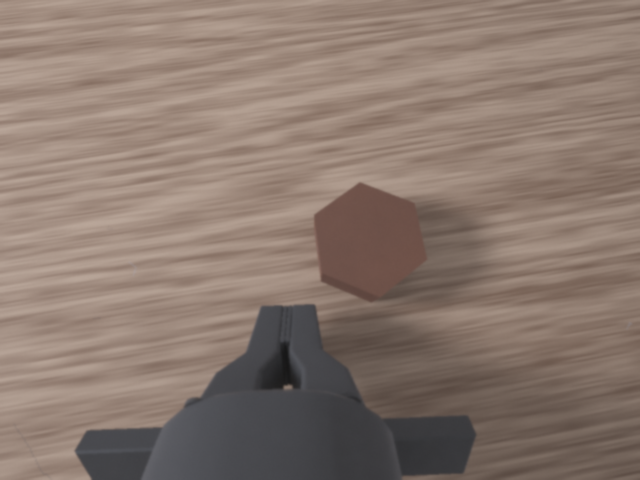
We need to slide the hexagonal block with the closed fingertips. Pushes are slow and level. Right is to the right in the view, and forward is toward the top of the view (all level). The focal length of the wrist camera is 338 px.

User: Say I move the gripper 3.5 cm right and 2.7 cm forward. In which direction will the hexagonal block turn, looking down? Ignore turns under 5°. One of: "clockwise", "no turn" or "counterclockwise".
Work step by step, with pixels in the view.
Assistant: The push goes from [289, 327] to [379, 259].
In the view, it goes mostly right.
The center of mass is at [365, 243].
The push's line passes below the center of mass.
Pushing right, below the center of mass, turns it counterclockwise.
Answer: counterclockwise

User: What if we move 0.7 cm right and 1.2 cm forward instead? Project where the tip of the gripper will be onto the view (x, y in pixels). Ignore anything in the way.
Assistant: [307, 294]
